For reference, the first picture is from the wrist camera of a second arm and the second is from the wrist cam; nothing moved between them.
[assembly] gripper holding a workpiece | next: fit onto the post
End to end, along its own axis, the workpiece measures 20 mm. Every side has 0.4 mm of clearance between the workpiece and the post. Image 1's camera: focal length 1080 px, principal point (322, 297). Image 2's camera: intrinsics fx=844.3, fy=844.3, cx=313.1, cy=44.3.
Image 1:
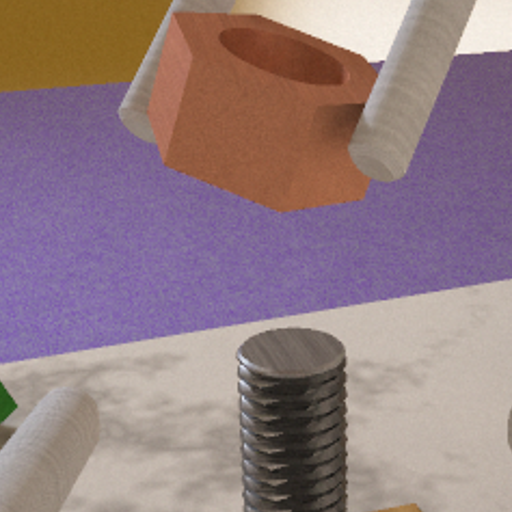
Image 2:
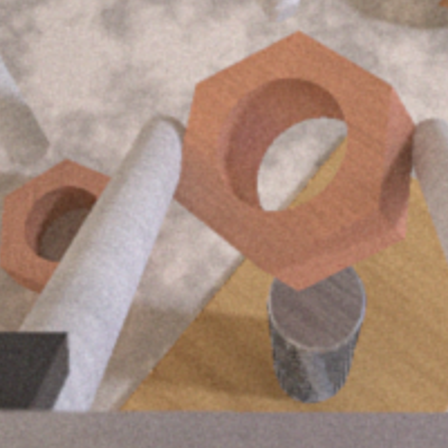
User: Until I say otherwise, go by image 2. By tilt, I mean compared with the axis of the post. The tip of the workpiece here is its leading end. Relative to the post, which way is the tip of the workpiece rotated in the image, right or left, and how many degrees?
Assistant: Right, 19 degrees
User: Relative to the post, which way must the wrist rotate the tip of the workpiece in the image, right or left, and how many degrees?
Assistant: Left, 19 degrees
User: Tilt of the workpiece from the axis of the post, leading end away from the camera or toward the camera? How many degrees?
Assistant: away, 6 degrees
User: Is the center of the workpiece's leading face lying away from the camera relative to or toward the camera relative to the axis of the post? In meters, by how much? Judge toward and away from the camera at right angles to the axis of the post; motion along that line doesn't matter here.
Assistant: away, 0.012 m
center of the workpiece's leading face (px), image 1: (253, 157)
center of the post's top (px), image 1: (291, 348)
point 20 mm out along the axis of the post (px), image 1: (289, 260)
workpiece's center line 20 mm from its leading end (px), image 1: (284, 58)
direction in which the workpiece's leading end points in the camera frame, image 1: [-0.31, 0.83, 0.47]
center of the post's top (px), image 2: (316, 299)
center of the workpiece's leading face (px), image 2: (315, 176)
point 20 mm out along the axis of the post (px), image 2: (318, 274)
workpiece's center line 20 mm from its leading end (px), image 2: (281, 142)
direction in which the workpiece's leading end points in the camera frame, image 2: [0.31, 0.43, 0.85]
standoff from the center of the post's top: 0.045 m
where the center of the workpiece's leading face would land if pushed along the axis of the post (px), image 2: (311, 248)
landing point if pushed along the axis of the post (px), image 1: (261, 370)
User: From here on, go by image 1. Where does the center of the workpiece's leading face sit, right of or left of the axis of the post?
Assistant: left
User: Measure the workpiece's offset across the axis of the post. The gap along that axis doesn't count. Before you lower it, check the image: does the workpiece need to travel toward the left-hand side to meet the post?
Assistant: No
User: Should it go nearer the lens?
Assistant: No
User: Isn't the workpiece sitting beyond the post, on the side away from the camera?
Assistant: No
